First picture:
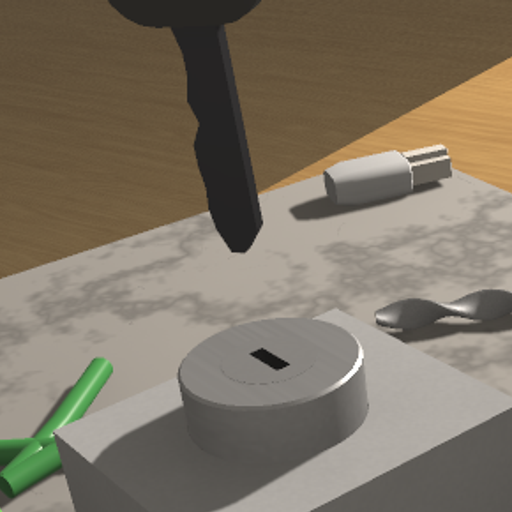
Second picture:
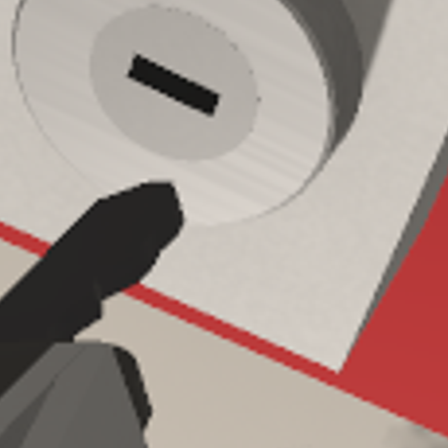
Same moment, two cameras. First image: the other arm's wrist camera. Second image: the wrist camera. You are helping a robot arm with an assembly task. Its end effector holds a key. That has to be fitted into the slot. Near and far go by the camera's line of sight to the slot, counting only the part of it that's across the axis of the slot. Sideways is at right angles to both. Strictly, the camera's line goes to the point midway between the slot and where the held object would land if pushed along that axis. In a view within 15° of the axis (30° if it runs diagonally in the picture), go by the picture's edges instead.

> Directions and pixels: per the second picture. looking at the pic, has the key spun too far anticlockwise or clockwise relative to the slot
anticlockwise
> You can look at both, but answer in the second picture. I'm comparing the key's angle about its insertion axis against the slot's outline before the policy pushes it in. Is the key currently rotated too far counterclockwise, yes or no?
Yes.
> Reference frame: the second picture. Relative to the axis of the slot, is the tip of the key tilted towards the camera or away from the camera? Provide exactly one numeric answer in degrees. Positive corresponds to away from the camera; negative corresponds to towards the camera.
3
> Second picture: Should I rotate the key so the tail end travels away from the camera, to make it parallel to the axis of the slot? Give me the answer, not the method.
Yes
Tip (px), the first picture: [241, 249]
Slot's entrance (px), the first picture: [269, 359]
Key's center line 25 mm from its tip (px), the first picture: [197, 41]
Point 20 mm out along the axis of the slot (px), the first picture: [245, 207]
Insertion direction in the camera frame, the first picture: [0.11, 0.80, 0.58]
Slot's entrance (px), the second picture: [174, 85]
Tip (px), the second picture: [162, 194]
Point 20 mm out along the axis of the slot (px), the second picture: [68, 196]
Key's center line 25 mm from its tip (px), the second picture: [17, 349]
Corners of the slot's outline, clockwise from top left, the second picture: [135, 53], [221, 94], [212, 117], [127, 76]
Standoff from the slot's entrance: 0.0133 m
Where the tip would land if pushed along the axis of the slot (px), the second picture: [224, 121]
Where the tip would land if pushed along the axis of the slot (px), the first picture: [257, 346]
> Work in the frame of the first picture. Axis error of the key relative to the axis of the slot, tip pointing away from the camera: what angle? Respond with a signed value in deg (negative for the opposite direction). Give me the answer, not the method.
2
